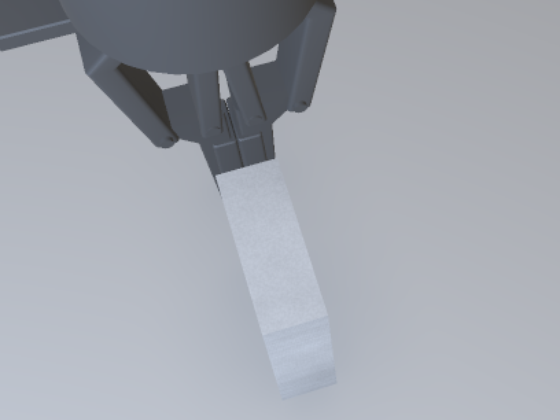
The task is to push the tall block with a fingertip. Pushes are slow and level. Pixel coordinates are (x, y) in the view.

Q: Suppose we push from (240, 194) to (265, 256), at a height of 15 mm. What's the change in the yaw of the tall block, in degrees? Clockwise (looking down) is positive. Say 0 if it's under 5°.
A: 0
